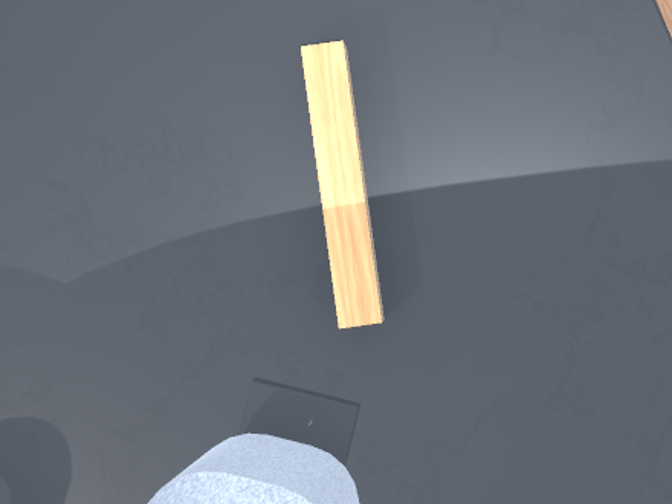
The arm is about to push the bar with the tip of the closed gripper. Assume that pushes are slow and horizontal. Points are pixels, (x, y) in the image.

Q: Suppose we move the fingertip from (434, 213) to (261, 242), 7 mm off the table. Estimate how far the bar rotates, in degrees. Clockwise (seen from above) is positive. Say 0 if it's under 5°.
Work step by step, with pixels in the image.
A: In the image, it goes mostly left.
The center of mass is at (342, 184).
The push's line passes below the center of mass.
Pushing left, below the center of mass, turns it clockwise.
Answer: 46
